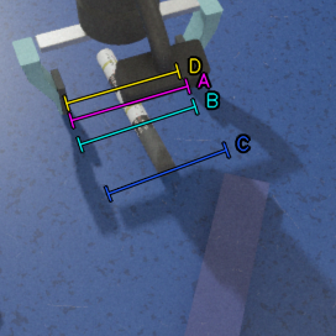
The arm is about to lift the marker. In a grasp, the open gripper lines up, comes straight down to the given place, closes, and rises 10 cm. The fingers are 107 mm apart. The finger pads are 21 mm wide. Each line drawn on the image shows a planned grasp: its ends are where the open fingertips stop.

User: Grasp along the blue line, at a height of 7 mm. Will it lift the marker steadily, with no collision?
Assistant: Yes.
